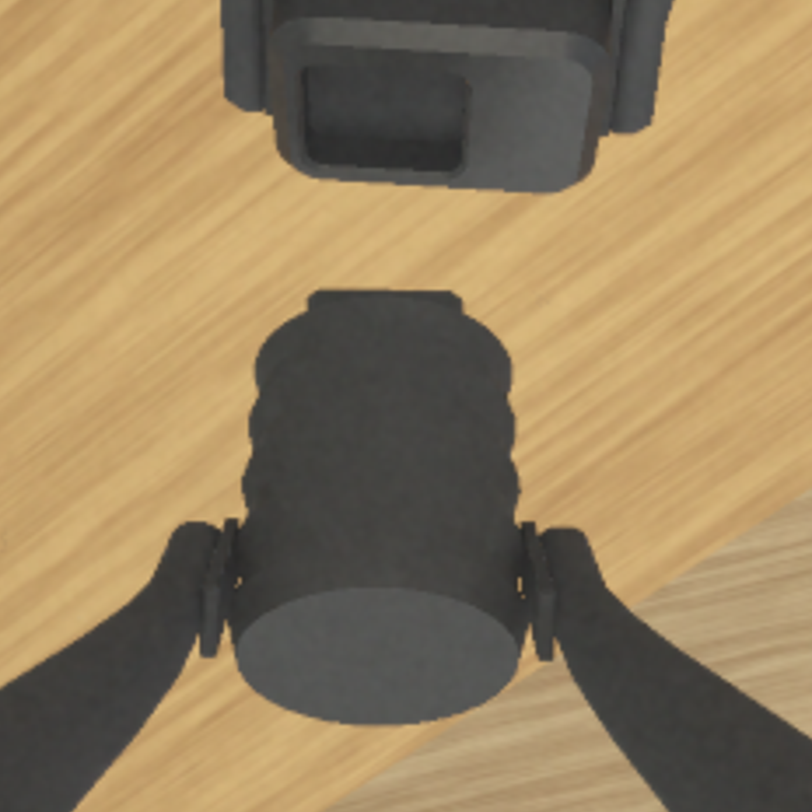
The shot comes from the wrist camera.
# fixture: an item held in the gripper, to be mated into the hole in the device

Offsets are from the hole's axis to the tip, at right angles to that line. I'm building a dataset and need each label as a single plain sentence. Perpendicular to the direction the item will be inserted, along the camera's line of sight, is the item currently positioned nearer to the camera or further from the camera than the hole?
It is positioned further from the camera.

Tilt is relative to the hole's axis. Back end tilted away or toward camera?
toward

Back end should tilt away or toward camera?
away

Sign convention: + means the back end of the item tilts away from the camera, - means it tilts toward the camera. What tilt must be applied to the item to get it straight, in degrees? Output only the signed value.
+11

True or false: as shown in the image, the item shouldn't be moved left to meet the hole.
False

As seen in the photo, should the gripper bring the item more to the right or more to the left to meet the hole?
It should bring it more to the left.

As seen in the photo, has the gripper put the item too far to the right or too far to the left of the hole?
It has put it too far to the right.

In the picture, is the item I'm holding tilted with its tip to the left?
Yes

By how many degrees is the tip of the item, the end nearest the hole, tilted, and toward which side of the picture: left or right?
3° to the left

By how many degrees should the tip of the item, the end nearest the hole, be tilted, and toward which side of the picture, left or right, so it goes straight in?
3° to the right
